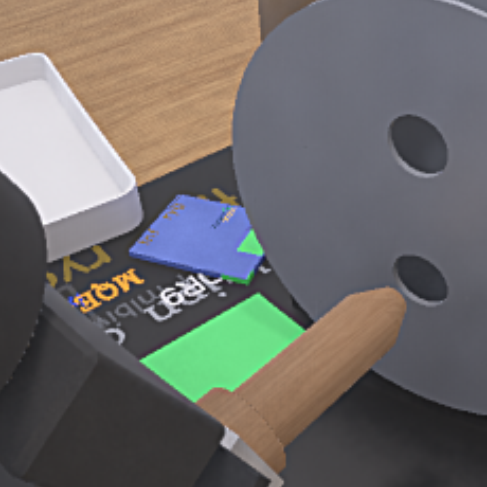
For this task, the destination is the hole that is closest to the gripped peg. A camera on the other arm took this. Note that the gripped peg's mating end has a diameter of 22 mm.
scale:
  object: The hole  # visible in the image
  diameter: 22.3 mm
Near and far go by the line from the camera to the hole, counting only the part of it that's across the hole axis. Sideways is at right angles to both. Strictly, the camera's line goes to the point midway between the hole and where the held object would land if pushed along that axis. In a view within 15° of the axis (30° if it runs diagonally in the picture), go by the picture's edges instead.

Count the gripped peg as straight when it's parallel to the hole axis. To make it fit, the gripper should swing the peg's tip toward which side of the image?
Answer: Left
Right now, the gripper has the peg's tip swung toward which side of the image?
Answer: Right
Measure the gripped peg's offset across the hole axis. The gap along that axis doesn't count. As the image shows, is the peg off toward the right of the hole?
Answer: No
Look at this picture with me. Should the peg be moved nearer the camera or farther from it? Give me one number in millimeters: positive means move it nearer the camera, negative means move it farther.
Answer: -3.9 mm
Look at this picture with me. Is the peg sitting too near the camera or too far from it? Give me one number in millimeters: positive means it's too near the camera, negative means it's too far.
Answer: +3.9 mm
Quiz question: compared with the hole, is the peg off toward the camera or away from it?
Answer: Toward it
